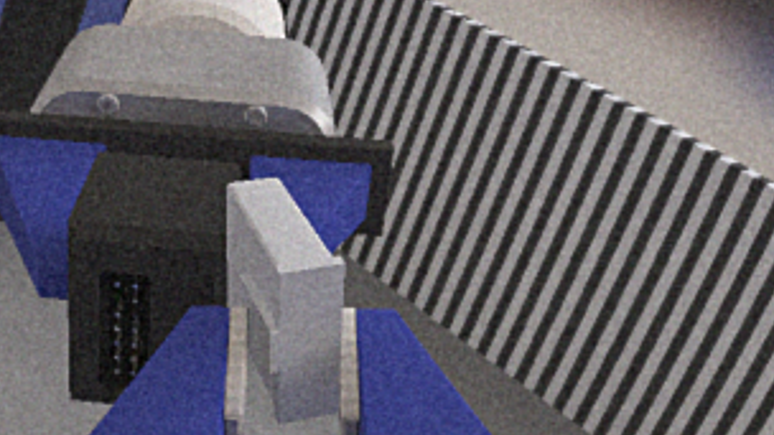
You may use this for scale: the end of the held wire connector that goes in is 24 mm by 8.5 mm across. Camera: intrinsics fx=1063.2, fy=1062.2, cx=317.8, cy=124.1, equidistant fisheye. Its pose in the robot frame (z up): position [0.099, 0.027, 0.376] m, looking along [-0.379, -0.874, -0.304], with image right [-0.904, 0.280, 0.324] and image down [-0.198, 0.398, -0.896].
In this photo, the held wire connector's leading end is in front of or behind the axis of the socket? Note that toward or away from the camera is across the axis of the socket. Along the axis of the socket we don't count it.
in front
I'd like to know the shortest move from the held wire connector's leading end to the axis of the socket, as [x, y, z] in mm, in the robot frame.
[14.5, -4.9, -25.5]
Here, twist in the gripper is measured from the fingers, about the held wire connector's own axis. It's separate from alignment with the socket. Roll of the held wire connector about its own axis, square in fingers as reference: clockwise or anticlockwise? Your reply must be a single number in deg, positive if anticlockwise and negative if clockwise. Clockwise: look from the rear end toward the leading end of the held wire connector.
0
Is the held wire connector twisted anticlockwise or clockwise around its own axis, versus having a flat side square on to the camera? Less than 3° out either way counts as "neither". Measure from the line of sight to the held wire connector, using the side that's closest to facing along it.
clockwise
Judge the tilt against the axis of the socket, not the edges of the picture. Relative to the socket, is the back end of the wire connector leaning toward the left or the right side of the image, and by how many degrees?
Toward the right side, 18 degrees
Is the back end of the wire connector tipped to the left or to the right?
right
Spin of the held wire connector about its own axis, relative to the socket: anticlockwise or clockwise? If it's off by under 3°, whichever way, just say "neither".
anticlockwise
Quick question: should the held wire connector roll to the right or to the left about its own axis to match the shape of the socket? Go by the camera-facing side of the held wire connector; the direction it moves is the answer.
right
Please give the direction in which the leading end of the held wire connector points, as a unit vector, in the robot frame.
[0.04, -1.00, -0.02]
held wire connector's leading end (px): (252, 246)
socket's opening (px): (124, 334)
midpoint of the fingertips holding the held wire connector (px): (292, 321)
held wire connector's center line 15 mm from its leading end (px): (280, 295)
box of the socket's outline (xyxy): [99, 271, 151, 393]
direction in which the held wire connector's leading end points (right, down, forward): [-0.33, -0.39, 0.86]
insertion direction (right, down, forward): [-0.02, -0.36, 0.93]
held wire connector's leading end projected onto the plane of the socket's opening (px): (253, 235)
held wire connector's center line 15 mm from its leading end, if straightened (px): (248, 293)
